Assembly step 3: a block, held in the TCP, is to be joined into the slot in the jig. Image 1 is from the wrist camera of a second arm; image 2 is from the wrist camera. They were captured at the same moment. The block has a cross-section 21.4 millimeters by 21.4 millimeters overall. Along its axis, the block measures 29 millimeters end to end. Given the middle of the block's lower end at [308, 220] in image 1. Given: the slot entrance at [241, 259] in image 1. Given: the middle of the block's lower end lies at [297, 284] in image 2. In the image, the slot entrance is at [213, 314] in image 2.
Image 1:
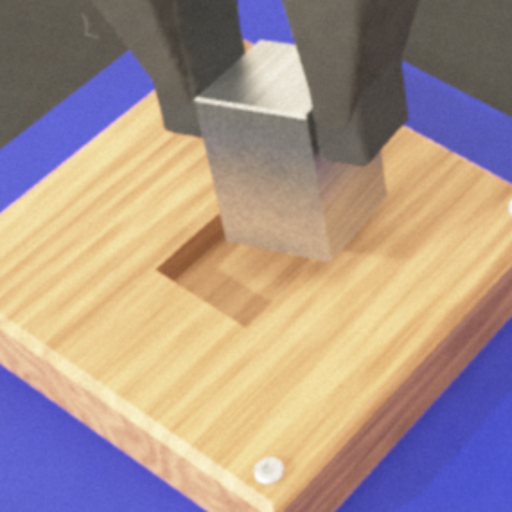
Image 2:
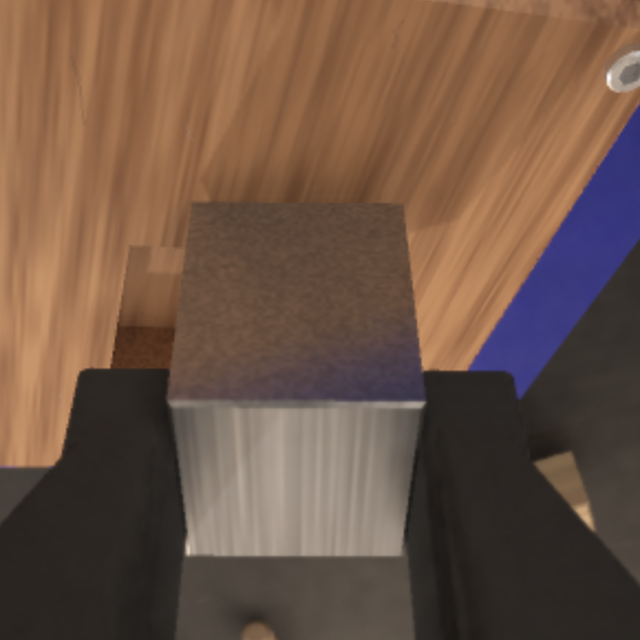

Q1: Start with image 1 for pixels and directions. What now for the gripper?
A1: Swing the block's back end 15.0 degrees toward the camera, pivoting on its leading end. Turn it 13.2 degrees clockwise, as seen from its back end. Move the block 13 mm left and 2 mm toward the camera. Then slide it straight in.
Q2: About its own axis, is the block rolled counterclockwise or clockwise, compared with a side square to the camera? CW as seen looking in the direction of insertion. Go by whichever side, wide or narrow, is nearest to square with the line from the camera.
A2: clockwise
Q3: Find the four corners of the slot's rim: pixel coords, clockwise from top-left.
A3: [154, 269], [237, 195], [328, 249], [246, 328]
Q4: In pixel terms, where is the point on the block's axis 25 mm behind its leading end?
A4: [285, 97]
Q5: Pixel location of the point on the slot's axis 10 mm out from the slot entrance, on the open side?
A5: [234, 222]
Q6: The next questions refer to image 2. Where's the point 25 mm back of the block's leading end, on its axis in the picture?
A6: [296, 454]
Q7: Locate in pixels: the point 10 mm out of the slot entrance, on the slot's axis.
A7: [224, 383]
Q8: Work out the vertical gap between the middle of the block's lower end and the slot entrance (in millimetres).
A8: 5 mm
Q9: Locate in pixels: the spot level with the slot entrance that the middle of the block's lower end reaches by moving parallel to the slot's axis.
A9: [289, 251]
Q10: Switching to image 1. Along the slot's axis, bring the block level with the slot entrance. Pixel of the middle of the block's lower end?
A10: [311, 237]
